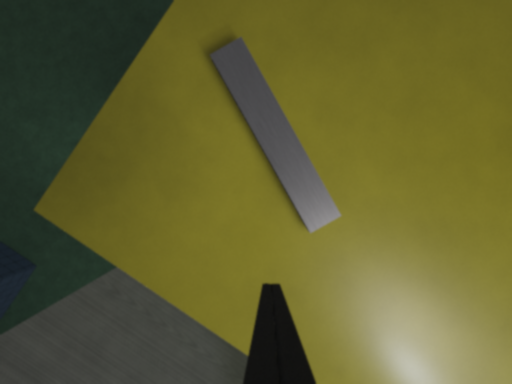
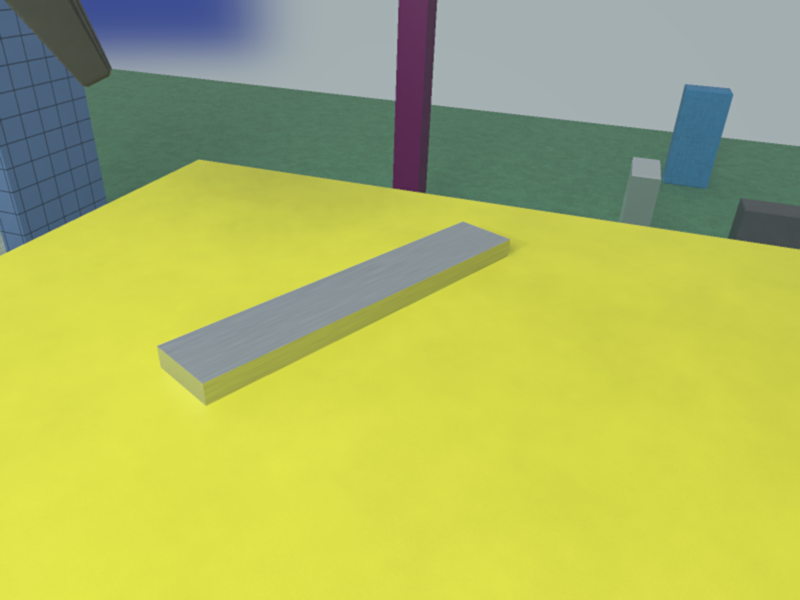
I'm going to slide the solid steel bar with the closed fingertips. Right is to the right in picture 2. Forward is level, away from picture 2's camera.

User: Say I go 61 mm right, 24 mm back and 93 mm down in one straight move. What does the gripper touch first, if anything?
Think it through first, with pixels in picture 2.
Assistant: Path of the gripper's tip: [99, 80] to [244, 292]
Height above the table: 122 mm to 29 mm
Nothing is in the way.
Answer: Nothing
